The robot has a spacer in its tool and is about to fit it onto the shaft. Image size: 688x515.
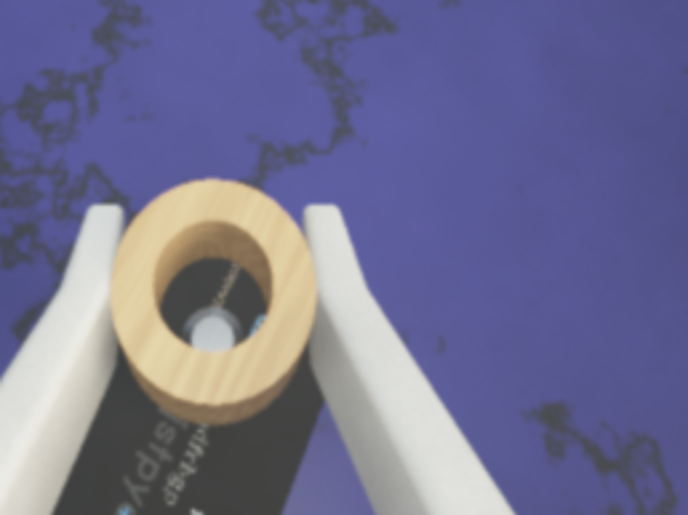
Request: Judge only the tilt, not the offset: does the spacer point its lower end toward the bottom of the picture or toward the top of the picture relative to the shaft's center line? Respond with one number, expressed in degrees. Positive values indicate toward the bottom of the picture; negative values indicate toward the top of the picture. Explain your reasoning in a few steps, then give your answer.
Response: Lower end at [213, 314]
10 mm back along its center line: [213, 299]
If it were straight, that would be at [213, 299]
The difference has a component of 0.1 px toward the bottom of the picture
At about 6.46 px/mm, that's 0.1 / 6.46 = 0.0 mm
Its rear end leans asin(0.0 / 10) = 0° that way
Final answer: 0
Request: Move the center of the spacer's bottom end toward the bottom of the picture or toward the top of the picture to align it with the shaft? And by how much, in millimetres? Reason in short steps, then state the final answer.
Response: Lower end at [213, 314], shaft at [212, 339]
Gap along the axis ≈ 0.2 mm
Pushed straight on, it lands at [213, 314]
Its miss has a component of 24.7 px toward the top of the picture
Scale that way ≈ 6.31 px/mm
Offset = 24.7 / 6.31 = 3.9 mm
Final answer: 3.9 mm down
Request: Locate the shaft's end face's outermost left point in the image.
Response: [192, 339]
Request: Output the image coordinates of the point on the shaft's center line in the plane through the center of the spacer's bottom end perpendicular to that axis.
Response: [212, 339]
